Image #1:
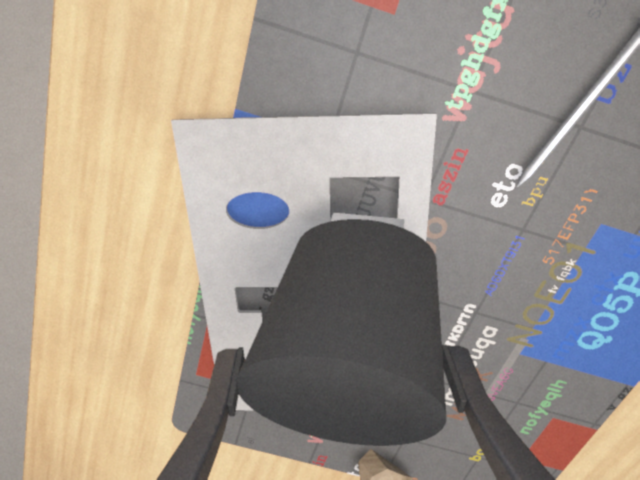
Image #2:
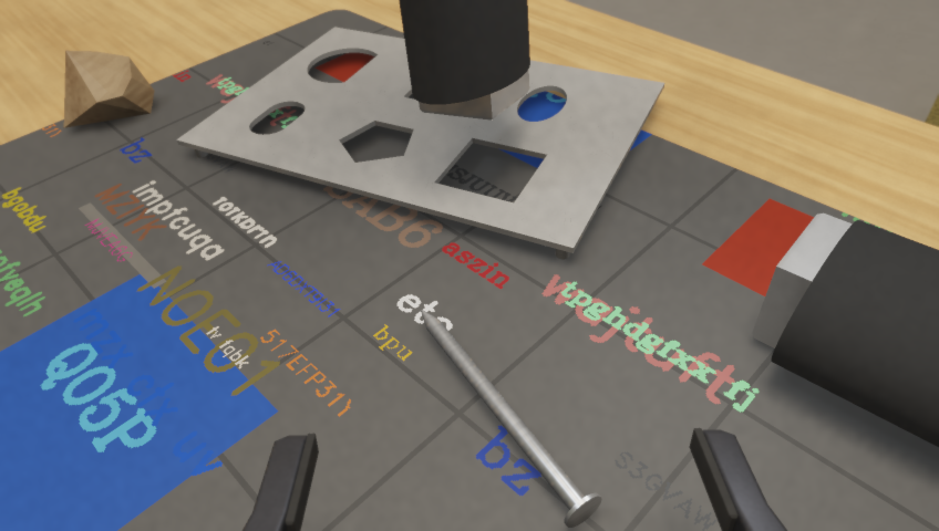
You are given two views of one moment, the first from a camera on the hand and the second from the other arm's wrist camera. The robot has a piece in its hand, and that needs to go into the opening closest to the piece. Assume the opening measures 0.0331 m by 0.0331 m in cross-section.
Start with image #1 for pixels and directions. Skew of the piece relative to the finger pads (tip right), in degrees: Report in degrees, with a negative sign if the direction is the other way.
12

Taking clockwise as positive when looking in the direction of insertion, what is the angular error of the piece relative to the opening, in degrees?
2°

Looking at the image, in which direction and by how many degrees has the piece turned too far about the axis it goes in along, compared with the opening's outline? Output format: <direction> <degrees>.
clockwise 2

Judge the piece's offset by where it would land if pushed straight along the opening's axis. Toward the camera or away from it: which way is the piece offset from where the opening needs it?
Away

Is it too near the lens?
No

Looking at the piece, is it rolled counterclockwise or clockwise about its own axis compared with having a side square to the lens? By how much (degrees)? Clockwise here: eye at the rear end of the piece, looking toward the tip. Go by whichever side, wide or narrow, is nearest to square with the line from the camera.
counterclockwise, 6 degrees

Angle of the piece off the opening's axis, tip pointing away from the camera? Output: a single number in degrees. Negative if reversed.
-6
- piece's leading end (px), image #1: (366, 243)
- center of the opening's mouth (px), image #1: (363, 209)
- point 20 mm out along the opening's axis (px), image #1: (365, 225)
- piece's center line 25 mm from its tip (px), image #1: (360, 278)
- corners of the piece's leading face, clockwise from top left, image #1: (335, 212), (402, 218), (396, 273), (334, 266)
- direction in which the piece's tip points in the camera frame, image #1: [0.19, -0.52, 0.83]
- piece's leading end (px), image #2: (475, 102)
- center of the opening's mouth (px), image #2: (491, 168)
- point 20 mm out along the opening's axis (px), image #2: (489, 123)
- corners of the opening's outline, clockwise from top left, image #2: (472, 137), (547, 154), (513, 203), (434, 182)
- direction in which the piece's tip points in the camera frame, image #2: [0.09, 0.83, 0.54]
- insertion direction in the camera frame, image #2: [0.06, 0.72, 0.69]
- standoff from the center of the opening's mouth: 28 mm
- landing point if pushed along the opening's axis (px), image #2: (479, 165)
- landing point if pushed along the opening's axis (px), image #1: (364, 219)
